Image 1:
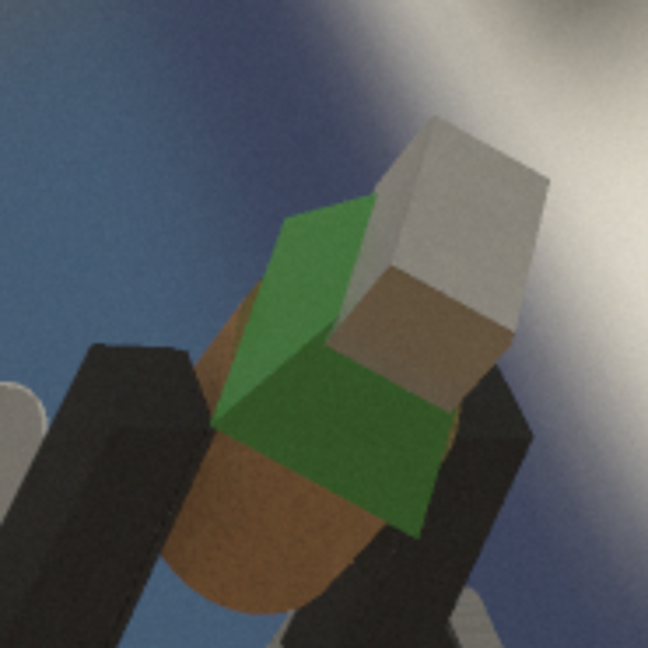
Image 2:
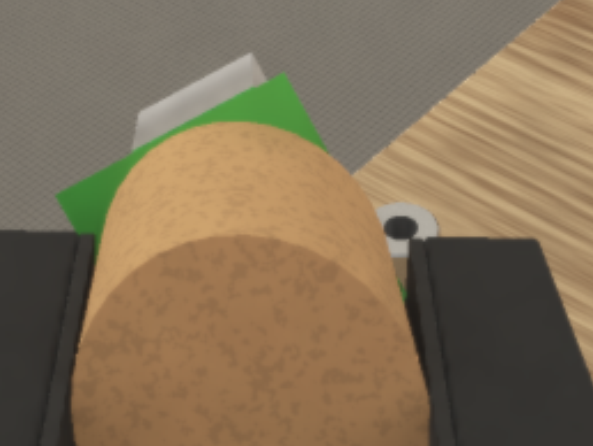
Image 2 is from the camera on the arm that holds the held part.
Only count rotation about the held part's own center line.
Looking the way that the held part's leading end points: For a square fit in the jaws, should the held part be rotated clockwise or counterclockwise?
Clockwise
